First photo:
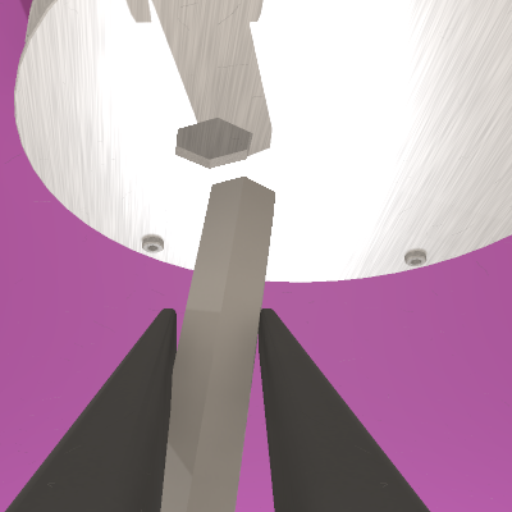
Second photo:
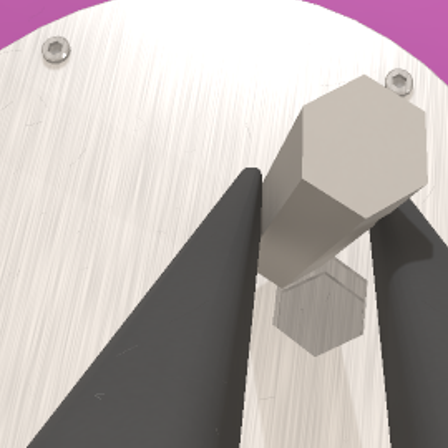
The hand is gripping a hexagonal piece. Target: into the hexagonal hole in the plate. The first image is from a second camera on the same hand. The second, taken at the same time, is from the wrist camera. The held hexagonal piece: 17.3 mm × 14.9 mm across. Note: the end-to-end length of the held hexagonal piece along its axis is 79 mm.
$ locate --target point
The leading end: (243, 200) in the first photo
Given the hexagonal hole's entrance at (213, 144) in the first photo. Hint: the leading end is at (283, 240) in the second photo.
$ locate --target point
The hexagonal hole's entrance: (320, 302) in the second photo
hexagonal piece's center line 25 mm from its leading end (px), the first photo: (228, 289)
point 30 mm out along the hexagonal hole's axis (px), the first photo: (212, 258)

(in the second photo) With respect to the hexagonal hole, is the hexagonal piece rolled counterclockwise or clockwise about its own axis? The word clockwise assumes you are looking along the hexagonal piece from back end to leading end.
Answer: counterclockwise
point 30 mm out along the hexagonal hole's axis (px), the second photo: (321, 261)

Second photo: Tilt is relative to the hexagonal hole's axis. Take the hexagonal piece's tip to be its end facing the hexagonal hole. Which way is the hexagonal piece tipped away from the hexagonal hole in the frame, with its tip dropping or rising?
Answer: rising

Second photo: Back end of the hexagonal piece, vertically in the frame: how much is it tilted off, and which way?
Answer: 7°, down

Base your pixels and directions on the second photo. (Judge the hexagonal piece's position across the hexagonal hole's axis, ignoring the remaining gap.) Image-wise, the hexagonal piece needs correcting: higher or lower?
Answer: Lower
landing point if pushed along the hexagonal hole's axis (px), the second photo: (284, 254)

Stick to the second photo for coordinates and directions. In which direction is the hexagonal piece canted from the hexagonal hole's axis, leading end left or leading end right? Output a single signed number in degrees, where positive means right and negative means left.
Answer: -9

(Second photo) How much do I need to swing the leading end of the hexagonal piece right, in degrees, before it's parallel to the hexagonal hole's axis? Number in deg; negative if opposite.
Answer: 9
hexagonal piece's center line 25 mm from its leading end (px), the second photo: (301, 219)
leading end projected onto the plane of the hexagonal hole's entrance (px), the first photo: (242, 167)
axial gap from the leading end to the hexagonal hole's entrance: 10 mm

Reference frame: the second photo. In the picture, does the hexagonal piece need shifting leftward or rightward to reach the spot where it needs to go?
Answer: It needs shifting rightward.

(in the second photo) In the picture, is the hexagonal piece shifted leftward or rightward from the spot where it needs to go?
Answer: It's shifted leftward.
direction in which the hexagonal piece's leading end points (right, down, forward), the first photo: [0.15, -0.70, 0.70]
